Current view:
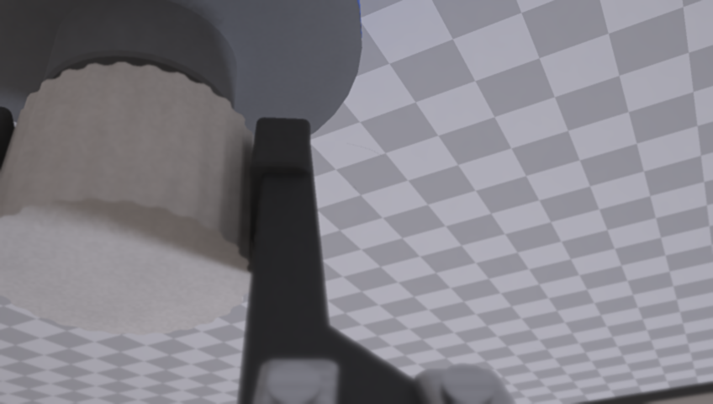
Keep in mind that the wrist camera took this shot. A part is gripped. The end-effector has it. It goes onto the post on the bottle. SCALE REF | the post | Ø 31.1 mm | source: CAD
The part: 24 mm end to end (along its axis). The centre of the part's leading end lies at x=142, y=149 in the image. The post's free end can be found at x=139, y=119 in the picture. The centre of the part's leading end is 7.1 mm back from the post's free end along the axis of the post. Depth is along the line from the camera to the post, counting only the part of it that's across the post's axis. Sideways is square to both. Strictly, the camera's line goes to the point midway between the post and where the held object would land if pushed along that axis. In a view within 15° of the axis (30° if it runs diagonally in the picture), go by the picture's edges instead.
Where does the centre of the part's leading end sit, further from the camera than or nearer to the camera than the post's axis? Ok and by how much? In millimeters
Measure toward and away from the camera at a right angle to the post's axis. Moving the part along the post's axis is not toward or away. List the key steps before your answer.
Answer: Leading end at x=142, y=149, post at x=139, y=119
Gap along the axis ≈ 7.1 mm
Pushed straight on, it lands at x=147, y=115
Its miss has a component of 5.8 px nearer to the camera
Scale that way ≈ 3.68 px/mm
Offset = 5.8 / 3.68 = 1.6 mm
Final answer: Nearer, 1.6 mm

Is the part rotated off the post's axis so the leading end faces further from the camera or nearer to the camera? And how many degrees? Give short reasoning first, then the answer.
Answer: If it were straight, the part would be seen about 55° from end-on
It's seen about 50° from end-on
Its back end leans 55 - 50 = 5° nearer to the camera, so its leading end points further from the camera
Final answer: Further, 5 deg

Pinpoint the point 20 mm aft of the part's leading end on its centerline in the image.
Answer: x=124, y=253

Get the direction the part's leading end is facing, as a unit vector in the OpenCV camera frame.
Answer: [-0.07, -0.80, 0.60]

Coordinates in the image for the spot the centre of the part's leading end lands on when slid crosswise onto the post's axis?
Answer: x=133, y=153
